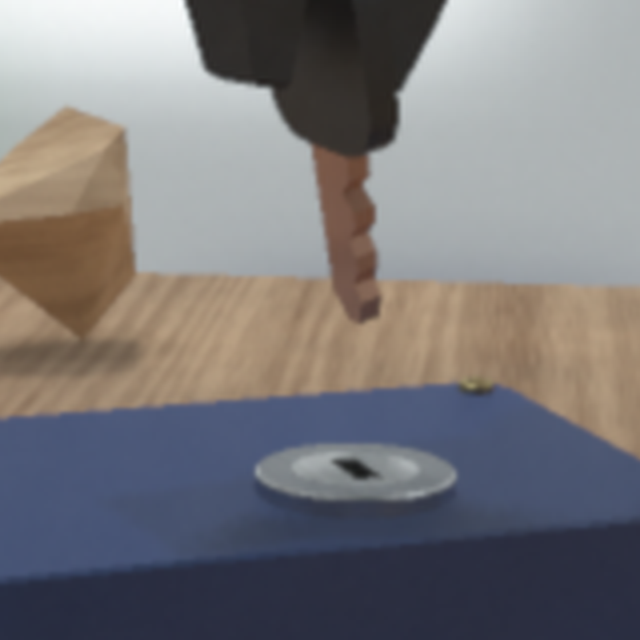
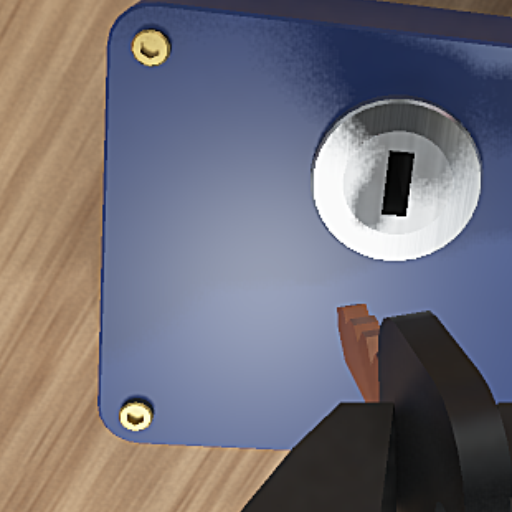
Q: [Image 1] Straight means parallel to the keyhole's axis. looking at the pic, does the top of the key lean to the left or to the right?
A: left

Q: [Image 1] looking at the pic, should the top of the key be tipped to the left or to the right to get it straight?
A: right

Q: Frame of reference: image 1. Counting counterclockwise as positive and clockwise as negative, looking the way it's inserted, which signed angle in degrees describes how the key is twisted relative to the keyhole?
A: 8°

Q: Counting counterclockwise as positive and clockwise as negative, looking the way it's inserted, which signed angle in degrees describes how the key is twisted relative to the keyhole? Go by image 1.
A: 8°

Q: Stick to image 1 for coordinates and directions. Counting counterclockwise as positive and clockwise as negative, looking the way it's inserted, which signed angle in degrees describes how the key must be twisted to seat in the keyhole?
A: -8°

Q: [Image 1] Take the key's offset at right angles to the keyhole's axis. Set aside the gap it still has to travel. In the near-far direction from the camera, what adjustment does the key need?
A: Move it nearer the camera.

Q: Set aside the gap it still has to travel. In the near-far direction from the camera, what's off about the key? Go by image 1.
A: It's too far from the camera.

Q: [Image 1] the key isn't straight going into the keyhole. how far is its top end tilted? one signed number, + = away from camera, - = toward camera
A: -9°

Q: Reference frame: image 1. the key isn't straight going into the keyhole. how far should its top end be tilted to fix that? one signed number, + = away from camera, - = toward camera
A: +9°
